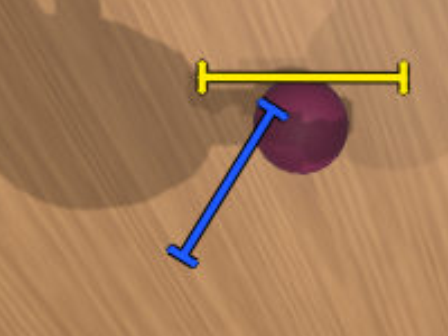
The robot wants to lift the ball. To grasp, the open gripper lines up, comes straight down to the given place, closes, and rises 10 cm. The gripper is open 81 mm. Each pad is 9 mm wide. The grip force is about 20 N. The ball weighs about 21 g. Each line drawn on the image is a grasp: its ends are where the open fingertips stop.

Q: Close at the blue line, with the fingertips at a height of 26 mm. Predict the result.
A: A finger hits the ball on the way in.
